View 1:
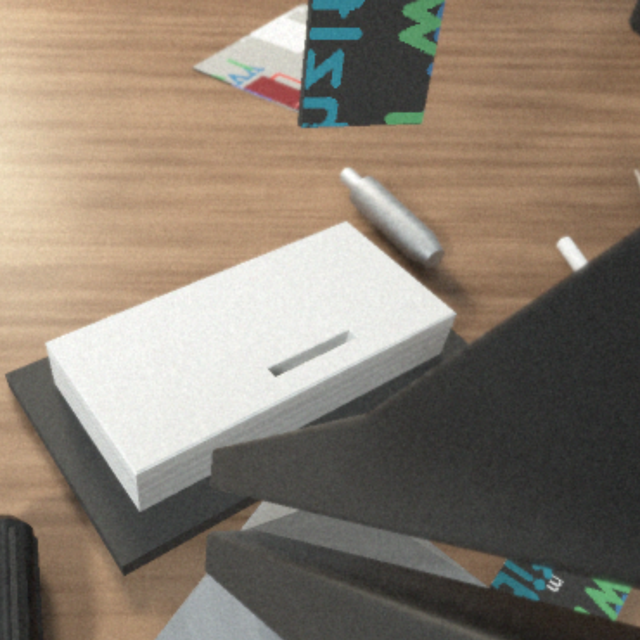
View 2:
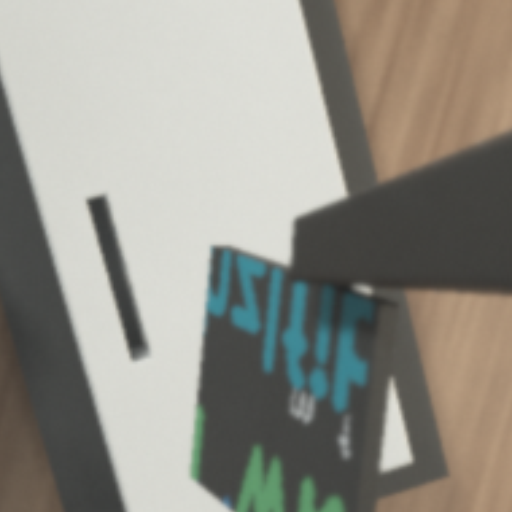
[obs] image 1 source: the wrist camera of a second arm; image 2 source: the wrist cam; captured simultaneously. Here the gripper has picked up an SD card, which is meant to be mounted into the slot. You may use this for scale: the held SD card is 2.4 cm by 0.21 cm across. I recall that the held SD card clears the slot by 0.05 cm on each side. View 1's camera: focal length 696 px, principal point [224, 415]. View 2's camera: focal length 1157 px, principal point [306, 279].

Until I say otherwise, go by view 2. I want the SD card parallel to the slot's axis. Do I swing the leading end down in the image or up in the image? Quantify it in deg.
down, 5°
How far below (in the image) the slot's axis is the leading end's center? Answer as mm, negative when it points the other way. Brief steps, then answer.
Leading end at [208, 361], slot at [118, 279]
Gap along the axis ≈ 54.6 mm
Pushed straight in, it lands at [155, 301]
Its miss has a component of 23.0 px down in the image
Scale that way ≈ 6.79 px/mm
Offset = 23.0 / 6.79 = 3.4 mm
Final answer: 3.4
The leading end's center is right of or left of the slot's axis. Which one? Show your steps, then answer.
Leading end at [208, 361], slot at [118, 279]
Gap along the axis ≈ 54.6 mm
Pushed straight in, it lands at [155, 301]
Its miss has a component of 36.5 px right
Scale that way ≈ 6.87 px/mm
Offset = 36.5 / 6.87 = 5.3 mm
Final answer: right
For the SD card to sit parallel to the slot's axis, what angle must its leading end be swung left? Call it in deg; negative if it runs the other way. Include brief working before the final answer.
Leading end at [208, 361]
30 mm back along its center line: [359, 448]
If it were straight, that would be at [264, 425]
The difference has a component of 98.0 px right
At about 12.56 px/mm, that's 98.0 / 12.56 = 7.8 mm
Its rear end leans asin(7.8 / 30) = 15° that way, so its leading end points left
Final answer: -15
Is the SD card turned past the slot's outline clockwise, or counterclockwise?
clockwise
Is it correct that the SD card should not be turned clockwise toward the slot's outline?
Yes
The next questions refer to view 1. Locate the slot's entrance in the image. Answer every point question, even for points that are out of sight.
[313, 352]
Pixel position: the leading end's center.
[360, 124]
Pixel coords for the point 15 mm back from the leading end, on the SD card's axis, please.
[373, 32]
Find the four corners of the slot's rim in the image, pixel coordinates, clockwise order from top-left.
[267, 368], [349, 329], [357, 336], [275, 376]
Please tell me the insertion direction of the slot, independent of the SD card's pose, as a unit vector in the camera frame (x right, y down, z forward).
[-0.04, 0.62, 0.79]
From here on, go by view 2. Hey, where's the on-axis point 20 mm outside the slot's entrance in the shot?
[129, 294]
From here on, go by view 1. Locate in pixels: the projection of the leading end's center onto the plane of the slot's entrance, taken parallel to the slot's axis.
[317, 334]
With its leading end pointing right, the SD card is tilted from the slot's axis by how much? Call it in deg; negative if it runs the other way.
4
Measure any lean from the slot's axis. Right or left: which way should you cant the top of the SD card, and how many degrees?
Right, 4 degrees
